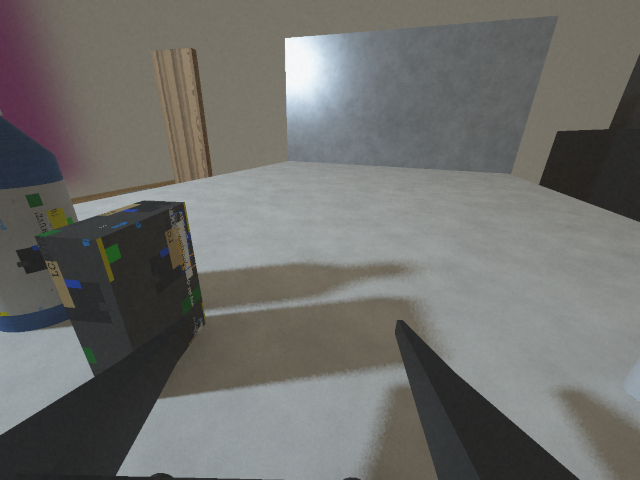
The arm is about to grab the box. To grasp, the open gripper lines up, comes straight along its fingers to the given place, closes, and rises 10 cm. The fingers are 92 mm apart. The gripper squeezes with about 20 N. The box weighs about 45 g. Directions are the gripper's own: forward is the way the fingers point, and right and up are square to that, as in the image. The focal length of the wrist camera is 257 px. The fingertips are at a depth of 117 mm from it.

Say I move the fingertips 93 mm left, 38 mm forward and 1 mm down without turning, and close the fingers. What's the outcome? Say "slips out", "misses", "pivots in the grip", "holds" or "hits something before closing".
holds
